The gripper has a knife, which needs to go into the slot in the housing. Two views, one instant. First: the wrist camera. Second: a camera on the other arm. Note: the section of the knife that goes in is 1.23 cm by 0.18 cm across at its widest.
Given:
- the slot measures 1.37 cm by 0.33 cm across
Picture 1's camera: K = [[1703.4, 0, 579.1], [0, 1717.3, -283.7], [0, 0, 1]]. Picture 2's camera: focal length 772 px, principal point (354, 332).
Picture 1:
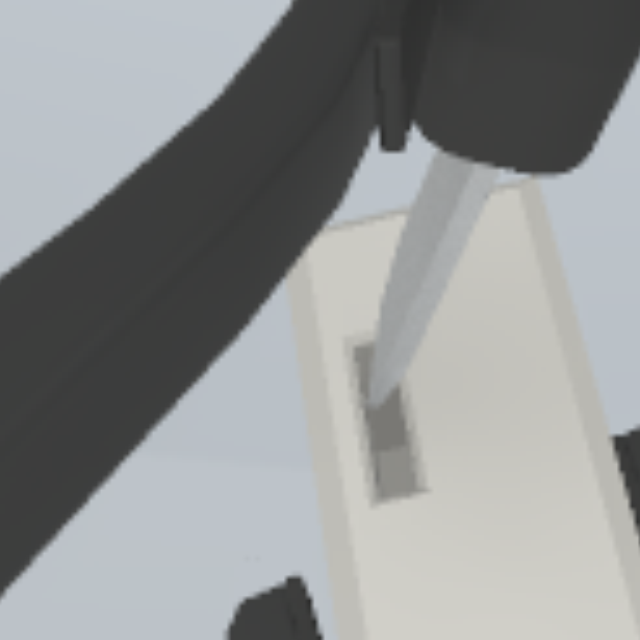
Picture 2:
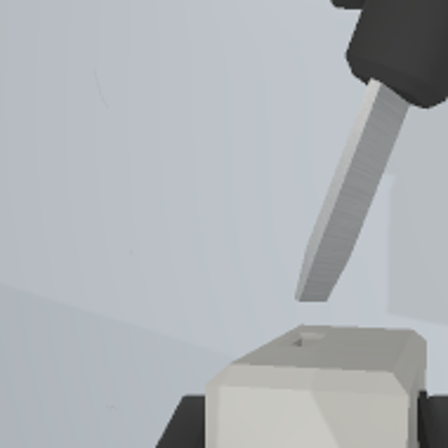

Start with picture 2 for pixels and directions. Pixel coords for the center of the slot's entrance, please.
(303, 338)
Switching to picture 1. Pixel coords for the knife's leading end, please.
(379, 354)
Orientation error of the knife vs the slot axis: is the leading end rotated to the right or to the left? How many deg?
Left, 20°
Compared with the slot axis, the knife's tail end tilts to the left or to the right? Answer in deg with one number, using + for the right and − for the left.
+20
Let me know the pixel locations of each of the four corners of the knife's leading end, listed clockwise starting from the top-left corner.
(380, 303), (390, 306), (378, 408), (367, 405)
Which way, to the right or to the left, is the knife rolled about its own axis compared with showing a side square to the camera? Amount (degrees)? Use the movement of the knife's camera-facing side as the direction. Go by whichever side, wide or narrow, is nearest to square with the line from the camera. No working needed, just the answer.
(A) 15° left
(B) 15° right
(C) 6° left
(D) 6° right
B
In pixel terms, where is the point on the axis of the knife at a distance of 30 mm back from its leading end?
(481, 125)
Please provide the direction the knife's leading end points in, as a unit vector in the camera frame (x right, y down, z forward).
[-0.31, 0.76, 0.56]
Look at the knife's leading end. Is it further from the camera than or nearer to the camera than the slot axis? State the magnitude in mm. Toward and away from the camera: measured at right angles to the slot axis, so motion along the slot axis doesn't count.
Further, 2 mm
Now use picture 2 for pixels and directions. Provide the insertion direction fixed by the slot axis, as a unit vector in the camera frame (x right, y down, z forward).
[-0.03, 0.99, 0.13]
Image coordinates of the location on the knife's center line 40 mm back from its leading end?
(407, 49)
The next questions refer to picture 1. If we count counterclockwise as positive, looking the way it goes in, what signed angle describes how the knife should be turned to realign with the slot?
16°
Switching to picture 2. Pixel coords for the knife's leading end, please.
(310, 300)
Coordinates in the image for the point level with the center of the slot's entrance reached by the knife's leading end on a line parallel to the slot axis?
(309, 337)
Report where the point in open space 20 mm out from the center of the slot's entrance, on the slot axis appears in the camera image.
(306, 207)
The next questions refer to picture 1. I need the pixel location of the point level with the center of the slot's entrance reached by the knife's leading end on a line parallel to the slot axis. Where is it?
(386, 389)
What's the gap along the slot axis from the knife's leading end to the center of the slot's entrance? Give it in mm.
6 mm
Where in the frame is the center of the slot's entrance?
(383, 411)
